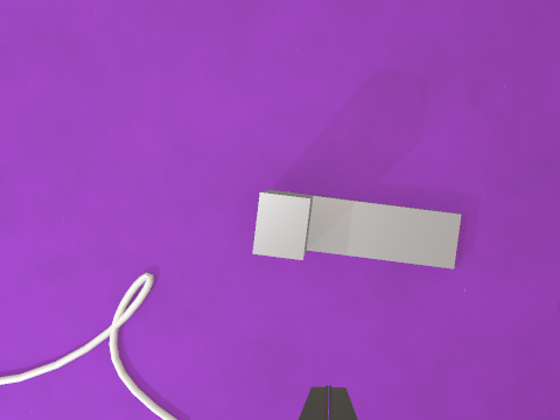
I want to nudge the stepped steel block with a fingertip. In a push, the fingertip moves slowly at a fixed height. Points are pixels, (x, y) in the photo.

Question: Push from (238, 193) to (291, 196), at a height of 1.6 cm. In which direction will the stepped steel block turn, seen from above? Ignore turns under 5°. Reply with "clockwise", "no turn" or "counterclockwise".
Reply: clockwise
